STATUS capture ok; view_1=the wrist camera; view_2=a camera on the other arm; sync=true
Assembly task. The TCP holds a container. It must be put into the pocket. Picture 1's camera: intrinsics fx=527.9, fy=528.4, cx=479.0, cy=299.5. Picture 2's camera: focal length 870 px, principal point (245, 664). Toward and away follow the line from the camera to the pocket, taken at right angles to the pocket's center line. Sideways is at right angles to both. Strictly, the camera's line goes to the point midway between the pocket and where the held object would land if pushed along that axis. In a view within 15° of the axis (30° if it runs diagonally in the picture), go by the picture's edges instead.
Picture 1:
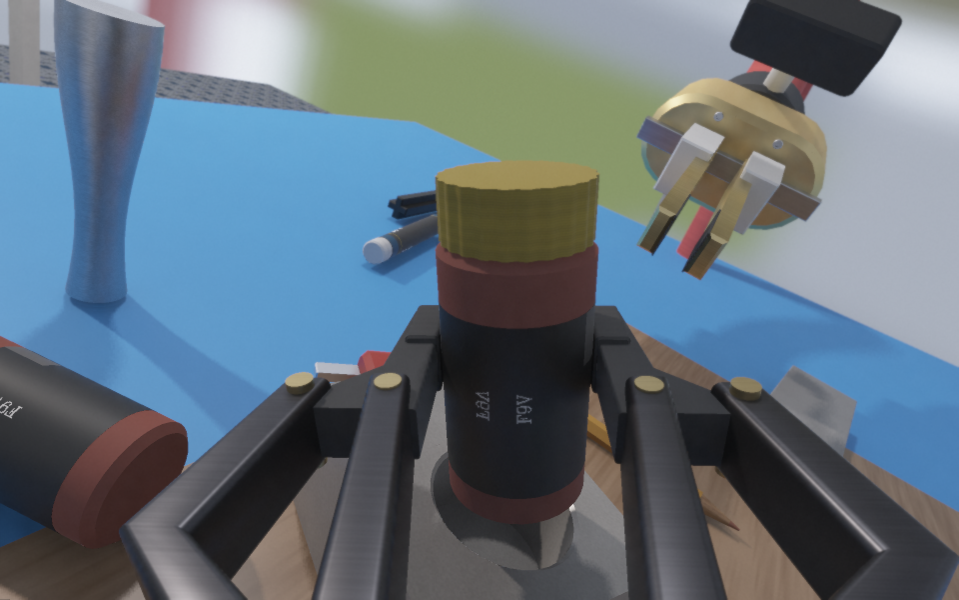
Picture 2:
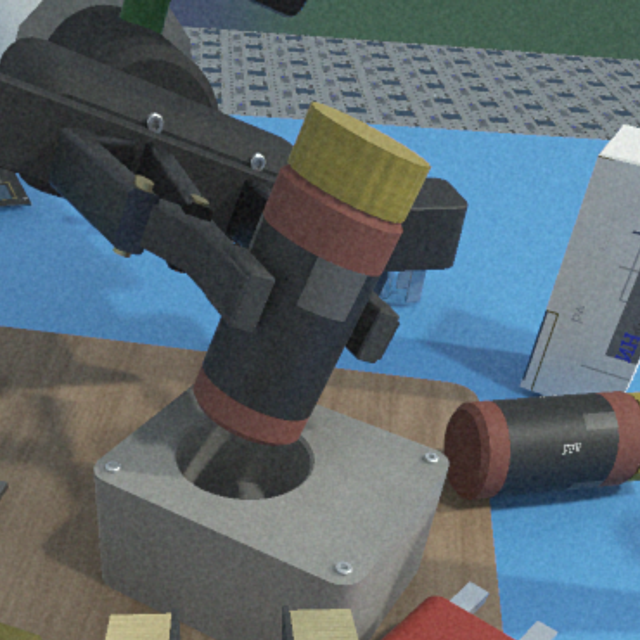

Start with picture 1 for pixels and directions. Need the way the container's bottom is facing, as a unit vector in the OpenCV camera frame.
[0.03, 0.92, 0.40]
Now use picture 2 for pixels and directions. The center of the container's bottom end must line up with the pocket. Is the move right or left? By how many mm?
0 mm
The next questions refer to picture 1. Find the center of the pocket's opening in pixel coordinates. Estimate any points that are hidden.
(505, 499)
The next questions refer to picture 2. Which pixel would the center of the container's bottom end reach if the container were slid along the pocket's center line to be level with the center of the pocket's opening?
(242, 447)
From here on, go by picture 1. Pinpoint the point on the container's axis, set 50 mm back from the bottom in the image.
(516, 279)
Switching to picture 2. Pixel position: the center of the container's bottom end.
(244, 416)
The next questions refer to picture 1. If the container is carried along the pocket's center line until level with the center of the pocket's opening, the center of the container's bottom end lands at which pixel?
(501, 507)
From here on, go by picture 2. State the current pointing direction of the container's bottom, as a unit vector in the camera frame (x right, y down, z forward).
[-0.39, 0.70, 0.59]
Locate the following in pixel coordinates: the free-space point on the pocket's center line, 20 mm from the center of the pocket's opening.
(248, 389)
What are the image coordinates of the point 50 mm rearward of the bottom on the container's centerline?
(329, 229)
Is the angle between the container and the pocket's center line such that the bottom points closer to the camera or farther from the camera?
Closer
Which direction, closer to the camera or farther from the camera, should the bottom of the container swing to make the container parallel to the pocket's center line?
Farther
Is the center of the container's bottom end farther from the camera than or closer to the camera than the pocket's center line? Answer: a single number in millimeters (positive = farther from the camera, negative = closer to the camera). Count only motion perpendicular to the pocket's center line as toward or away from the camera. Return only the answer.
3
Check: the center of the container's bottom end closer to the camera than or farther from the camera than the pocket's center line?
Farther
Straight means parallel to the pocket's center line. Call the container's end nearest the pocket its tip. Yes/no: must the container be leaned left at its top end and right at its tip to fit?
yes
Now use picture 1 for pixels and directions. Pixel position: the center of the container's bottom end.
(516, 478)
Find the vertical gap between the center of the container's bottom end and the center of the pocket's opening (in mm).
10 mm
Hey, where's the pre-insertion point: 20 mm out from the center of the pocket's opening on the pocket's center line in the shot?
(536, 438)
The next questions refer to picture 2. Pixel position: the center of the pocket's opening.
(243, 454)
